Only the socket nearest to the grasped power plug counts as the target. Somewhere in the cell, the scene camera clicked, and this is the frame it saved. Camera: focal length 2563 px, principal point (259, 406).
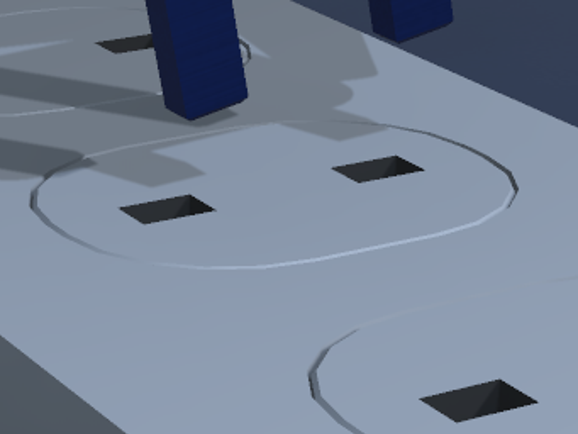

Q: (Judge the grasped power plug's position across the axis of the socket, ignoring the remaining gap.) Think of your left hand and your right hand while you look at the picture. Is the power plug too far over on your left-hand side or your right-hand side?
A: It's too far over on the right-hand side.
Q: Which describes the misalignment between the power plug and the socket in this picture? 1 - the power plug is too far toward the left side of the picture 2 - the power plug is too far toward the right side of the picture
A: 2
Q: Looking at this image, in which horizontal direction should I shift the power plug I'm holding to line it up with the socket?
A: To the left.
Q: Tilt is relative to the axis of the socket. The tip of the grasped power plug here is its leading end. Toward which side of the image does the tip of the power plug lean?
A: Right
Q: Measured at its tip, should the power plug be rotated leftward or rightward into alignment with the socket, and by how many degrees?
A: Leftward, 9°
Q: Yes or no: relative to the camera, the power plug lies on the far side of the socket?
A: Yes
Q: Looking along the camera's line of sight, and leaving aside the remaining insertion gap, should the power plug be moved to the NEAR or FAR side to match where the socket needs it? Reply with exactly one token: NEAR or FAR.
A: NEAR
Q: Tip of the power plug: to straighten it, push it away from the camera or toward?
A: Toward
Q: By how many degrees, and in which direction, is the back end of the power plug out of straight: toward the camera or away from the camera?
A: 5°, toward the camera
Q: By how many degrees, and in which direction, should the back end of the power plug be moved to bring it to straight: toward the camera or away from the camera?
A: 5°, away from the camera
